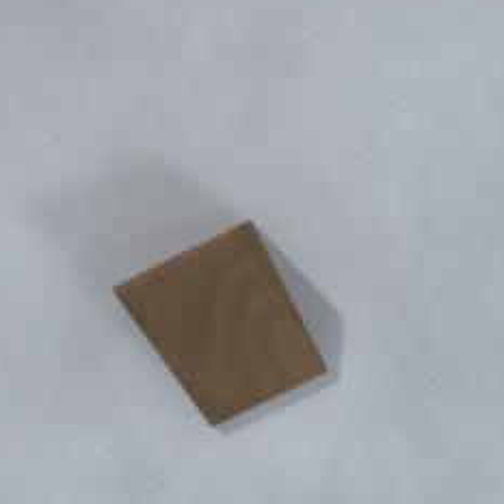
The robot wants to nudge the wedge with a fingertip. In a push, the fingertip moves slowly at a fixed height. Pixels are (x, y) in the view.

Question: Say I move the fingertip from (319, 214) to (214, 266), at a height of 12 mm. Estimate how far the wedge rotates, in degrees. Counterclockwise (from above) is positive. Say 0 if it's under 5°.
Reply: 32
